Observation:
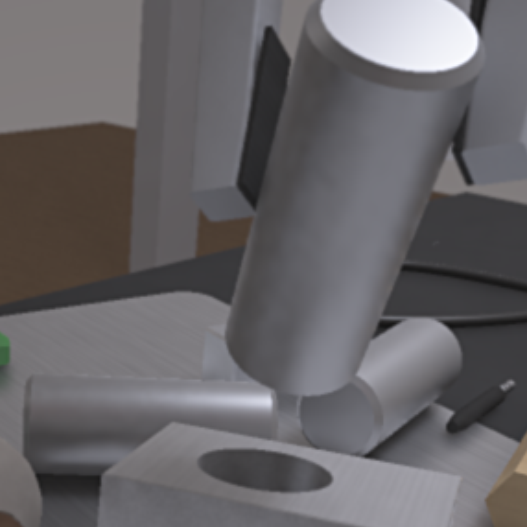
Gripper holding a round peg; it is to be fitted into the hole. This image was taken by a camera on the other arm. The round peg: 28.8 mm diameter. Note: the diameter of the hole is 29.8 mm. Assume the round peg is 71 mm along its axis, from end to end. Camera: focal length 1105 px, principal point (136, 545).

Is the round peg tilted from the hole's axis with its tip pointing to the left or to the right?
Left
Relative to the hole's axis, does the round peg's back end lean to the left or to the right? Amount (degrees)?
Right, 7°
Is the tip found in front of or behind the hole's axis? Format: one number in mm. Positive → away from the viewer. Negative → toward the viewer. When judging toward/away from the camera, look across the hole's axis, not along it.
-1.4
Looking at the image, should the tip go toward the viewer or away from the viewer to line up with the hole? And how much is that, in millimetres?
Away, 1.4 mm
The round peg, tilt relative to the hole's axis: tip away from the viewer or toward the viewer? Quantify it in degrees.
Away, 33°
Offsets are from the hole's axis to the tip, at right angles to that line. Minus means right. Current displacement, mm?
-1.8 mm
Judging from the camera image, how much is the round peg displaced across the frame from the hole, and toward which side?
1.8 mm toward the right
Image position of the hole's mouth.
(264, 469)
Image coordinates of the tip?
(291, 350)
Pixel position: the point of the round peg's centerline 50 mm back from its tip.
(359, 143)
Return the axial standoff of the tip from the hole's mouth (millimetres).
26.8 mm
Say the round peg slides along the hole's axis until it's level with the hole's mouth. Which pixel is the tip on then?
(272, 472)
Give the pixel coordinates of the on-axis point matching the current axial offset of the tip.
(282, 347)
